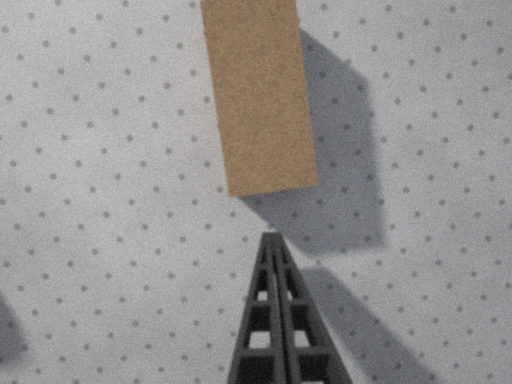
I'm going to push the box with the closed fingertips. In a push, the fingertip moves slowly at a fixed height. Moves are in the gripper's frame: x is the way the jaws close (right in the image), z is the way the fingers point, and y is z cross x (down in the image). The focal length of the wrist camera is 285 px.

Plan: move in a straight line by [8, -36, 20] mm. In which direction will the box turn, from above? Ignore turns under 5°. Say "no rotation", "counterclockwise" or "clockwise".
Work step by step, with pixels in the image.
The push goes from [271, 241] to [287, 155].
In the image, it goes mostly up.
The center of mass is at [259, 101].
The push's line passes right of the center of mass.
Pushing up, right of the center of mass, turns it counterclockwise.
Answer: counterclockwise
